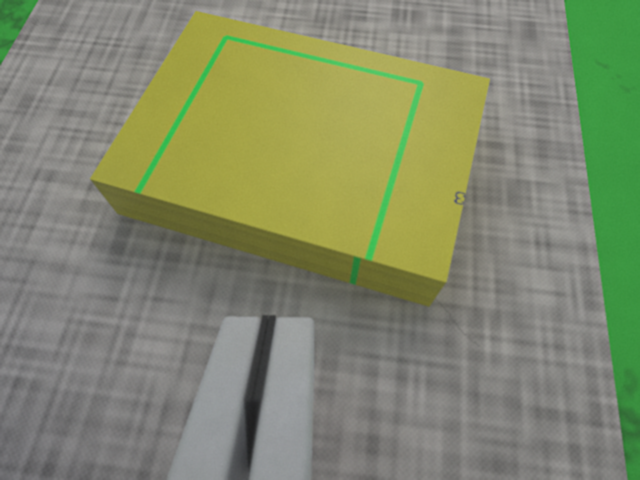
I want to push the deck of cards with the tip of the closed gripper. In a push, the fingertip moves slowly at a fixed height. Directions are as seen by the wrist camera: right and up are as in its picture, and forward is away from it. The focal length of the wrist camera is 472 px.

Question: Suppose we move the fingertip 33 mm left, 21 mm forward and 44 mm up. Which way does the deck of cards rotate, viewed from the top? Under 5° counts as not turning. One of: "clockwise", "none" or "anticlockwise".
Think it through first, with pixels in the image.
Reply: The push goes from (270, 346) to (160, 174).
In the image, it goes mostly up.
The center of mass is at (302, 146). Projected to the push's height, it's at (302, 135).
The push's line passes left of the center of mass.
Pushing up, left of the center of mass, turns it clockwise.
Answer: clockwise
